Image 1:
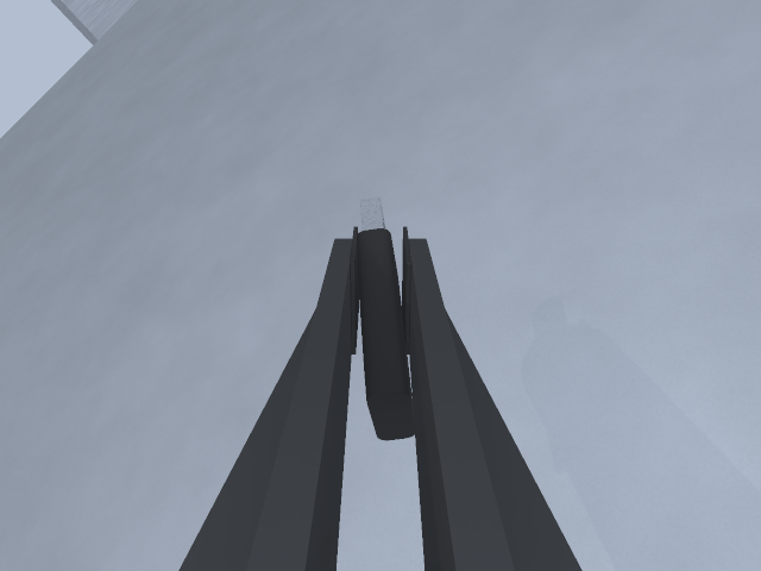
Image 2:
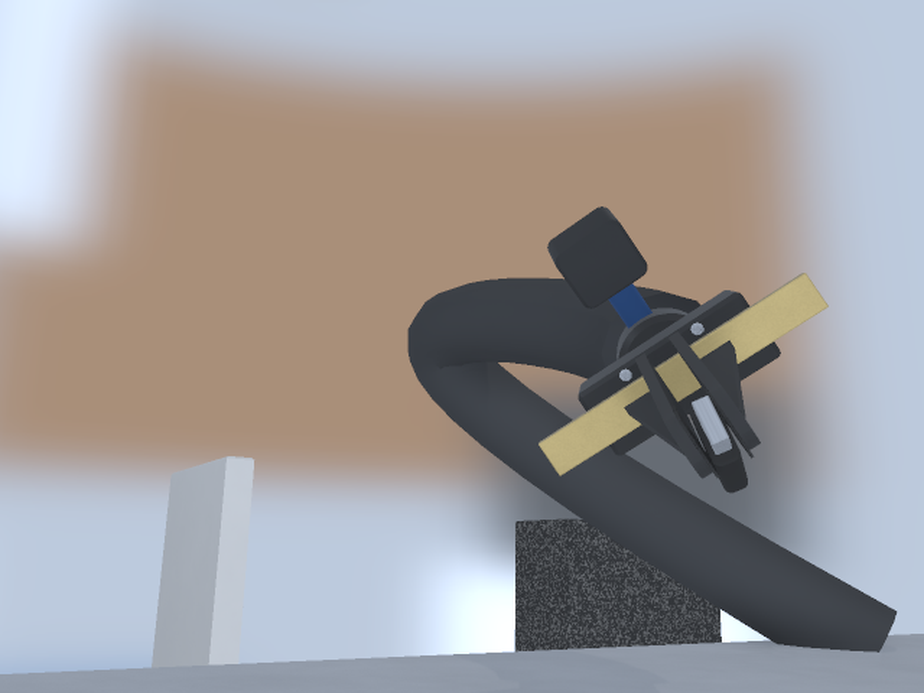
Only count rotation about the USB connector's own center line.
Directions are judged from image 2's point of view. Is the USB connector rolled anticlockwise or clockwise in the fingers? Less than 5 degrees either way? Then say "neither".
Clockwise

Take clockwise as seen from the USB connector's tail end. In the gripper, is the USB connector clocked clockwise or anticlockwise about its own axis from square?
Anticlockwise

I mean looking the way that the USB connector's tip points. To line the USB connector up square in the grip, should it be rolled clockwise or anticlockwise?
Clockwise

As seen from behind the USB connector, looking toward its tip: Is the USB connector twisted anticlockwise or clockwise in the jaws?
Anticlockwise
